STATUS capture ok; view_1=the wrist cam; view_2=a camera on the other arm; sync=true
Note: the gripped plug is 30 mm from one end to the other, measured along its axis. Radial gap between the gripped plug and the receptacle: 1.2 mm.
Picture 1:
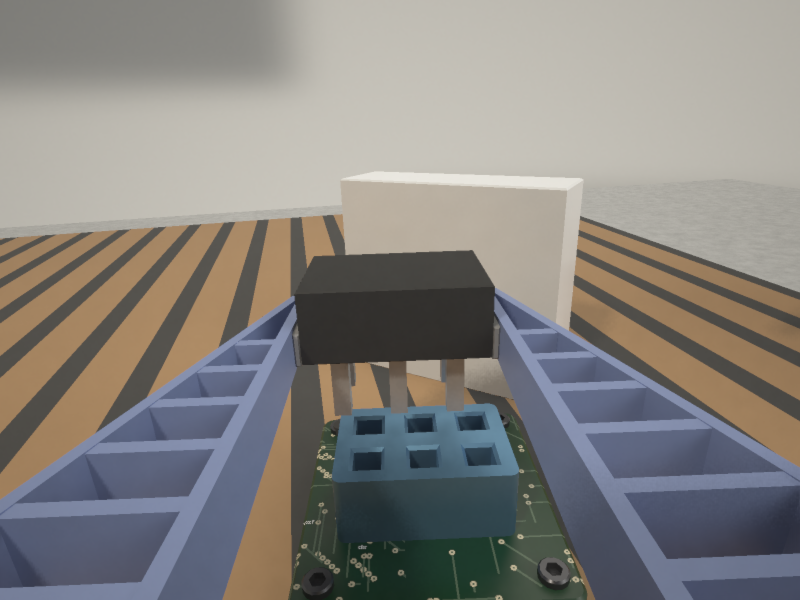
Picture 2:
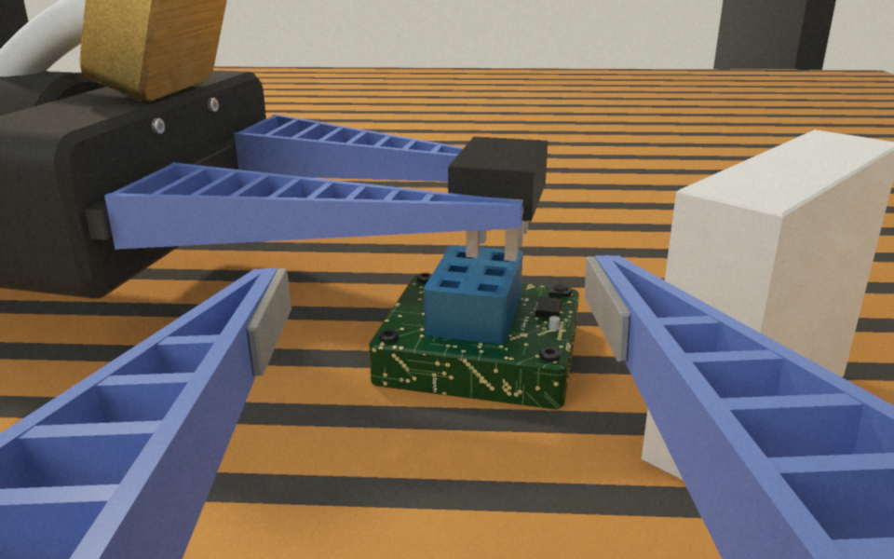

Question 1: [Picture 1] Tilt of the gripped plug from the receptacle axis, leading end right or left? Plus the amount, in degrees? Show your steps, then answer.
Leading end at (398, 393)
20 mm back along its center line: (395, 313)
If it were straight, that would be at (395, 313)
The difference has a component of 0.0 px right
At about 4.67 px/mm, that's 0.0 / 4.67 = 0.0 mm
Its rear end leans asin(0.0 / 20) = 0° that way
Final answer: 0°

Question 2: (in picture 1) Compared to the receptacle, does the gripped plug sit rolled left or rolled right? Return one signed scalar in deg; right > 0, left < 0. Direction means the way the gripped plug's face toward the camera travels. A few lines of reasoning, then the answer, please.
Across its leading end, its midline runs from (338, 396) to (458, 391)
Matched to the receptacle, that would run from (338, 396) to (458, 391)
So it's rolled about 0°
Final answer: 0

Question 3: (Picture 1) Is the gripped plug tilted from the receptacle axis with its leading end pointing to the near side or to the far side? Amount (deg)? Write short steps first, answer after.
Leading end at (398, 393)
20 mm back along its center line: (395, 313)
If it were straight, that would be at (395, 313)
The difference has a component of 0.0 px to the near side
At about 1.78 px/mm, that's 0.0 / 1.78 = 0.0 mm
Its rear end leans asin(0.0 / 20) = 0° that way
Final answer: 0°

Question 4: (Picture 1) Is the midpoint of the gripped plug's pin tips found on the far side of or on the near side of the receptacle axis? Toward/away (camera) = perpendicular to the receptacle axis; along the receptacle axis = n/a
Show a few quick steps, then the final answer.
Picture 1: leading end at (398, 393), receptacle at (421, 438)
Picture 2: leading end at (498, 242), receptacle at (476, 269)
Let g be the gap along the axis, d the offset away from picture 1's camera, and s the offset to the right in picture 1
s ≈ -4.9 mm
In picture 1 it looks 9.9 mm out along the axis: 0.8 g + 0.59 d + 0.02 s = 9.9
In picture 2 it looks 7.0 mm across the axis (right is positive): 0.98 d - 0.21 s = 7.0
Solving: g = 8.0 mm, d = 6.1 mm
Final answer: far side

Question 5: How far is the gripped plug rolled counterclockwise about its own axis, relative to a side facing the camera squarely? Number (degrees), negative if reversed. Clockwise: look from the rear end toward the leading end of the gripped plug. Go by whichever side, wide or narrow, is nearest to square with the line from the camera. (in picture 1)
0

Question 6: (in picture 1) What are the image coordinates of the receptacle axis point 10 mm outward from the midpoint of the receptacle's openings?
(421, 399)

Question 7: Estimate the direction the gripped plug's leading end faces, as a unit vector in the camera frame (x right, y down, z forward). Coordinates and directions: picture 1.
[0.03, 0.93, 0.36]

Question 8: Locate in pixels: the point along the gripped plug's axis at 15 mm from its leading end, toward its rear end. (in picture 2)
(499, 198)

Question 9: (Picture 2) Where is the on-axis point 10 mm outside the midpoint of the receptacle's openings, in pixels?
(476, 240)

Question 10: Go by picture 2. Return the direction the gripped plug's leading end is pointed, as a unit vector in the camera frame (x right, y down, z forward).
[0.00, 0.91, 0.41]

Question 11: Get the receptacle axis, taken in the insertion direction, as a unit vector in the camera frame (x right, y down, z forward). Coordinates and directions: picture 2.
[0.00, 0.91, 0.41]

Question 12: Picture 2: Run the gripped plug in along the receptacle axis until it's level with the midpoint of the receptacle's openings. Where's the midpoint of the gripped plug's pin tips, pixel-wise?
(497, 265)

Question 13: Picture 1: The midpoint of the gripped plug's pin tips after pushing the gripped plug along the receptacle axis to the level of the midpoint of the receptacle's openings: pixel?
(399, 423)
